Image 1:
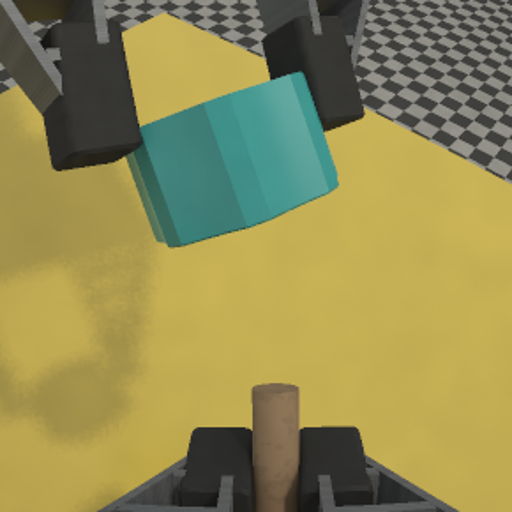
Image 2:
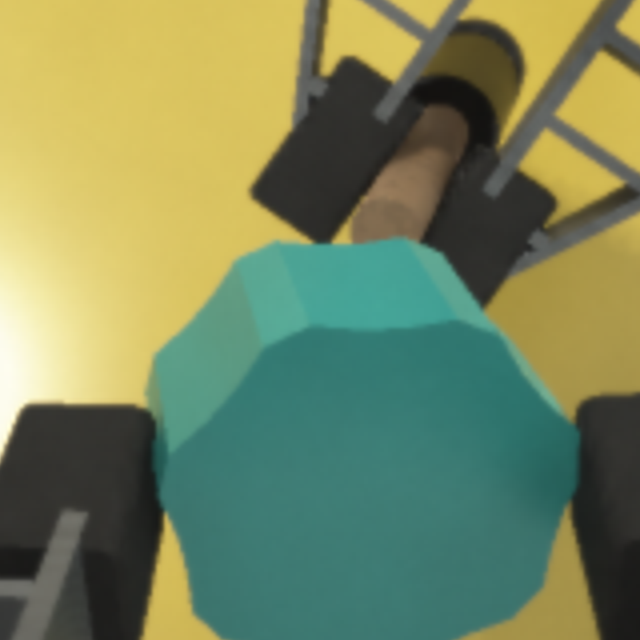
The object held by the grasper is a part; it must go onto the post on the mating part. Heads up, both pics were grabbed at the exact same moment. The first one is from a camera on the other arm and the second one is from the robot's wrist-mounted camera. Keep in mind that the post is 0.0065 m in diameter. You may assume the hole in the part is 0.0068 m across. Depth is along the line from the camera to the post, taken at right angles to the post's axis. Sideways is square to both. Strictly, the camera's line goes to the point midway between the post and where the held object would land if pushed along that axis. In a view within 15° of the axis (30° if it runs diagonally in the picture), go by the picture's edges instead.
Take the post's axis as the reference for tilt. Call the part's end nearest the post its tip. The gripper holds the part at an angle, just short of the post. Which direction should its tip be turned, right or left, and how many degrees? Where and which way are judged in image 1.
Left, 18.7 degrees
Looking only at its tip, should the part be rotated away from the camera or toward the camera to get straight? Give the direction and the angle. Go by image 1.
Toward the camera, 11.4°
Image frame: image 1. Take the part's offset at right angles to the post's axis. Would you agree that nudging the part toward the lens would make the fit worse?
No
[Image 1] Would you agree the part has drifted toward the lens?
No
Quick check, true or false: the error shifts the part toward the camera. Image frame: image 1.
False
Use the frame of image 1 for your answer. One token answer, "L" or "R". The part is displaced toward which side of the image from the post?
L
